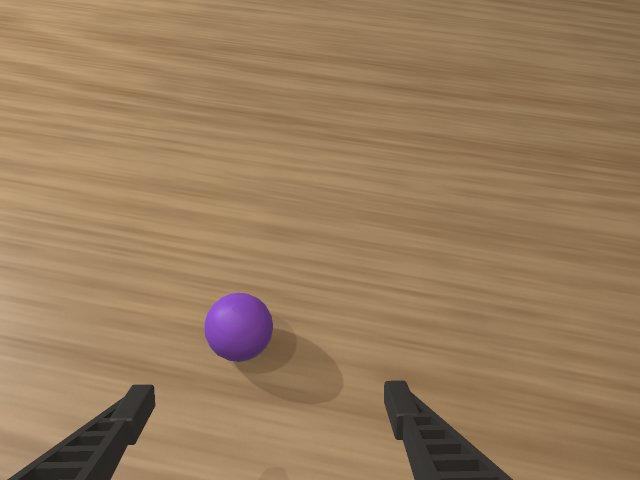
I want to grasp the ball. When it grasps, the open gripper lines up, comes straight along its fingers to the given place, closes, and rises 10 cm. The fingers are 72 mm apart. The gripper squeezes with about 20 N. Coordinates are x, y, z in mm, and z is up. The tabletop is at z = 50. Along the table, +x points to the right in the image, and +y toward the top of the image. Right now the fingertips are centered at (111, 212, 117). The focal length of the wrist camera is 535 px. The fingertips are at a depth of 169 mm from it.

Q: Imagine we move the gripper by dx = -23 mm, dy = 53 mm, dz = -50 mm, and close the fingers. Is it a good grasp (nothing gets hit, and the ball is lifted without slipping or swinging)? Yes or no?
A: Yes

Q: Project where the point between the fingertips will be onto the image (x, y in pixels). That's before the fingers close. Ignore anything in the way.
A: (231, 324)

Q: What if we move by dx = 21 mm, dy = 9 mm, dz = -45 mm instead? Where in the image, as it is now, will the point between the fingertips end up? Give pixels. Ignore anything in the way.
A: (331, 419)

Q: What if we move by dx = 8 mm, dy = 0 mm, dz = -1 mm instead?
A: (294, 395)

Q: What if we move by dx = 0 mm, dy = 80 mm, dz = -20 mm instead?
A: (283, 235)

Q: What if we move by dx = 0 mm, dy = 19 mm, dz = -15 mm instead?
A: (275, 358)

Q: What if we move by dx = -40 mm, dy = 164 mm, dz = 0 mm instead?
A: (210, 81)

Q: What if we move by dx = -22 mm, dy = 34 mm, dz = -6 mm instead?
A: (217, 309)
